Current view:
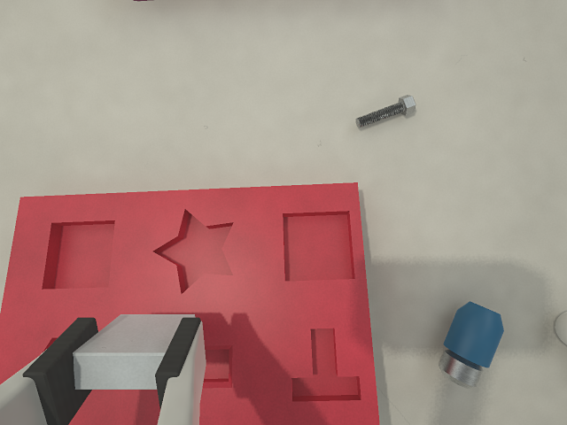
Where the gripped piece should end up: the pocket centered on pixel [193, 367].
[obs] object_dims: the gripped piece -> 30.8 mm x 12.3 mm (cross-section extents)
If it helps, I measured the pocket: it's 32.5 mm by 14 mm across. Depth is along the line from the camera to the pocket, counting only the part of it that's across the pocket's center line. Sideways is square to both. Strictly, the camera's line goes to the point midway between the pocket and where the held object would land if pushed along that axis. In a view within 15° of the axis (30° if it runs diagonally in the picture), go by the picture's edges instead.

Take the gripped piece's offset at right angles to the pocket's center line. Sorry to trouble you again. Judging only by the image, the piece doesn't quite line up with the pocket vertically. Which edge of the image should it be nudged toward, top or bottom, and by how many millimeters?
Bottom, 21.2 mm
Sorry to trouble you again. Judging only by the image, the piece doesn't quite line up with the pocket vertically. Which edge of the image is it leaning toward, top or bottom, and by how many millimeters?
Top, 21.2 mm
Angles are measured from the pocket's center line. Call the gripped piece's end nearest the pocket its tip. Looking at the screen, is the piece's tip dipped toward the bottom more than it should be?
No
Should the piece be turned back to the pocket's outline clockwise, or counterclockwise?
counterclockwise
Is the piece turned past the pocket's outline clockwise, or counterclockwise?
clockwise
